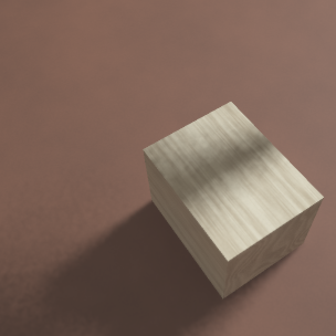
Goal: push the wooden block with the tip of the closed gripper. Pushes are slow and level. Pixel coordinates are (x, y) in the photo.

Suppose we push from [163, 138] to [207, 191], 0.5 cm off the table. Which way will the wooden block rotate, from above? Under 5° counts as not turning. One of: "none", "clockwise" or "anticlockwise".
none
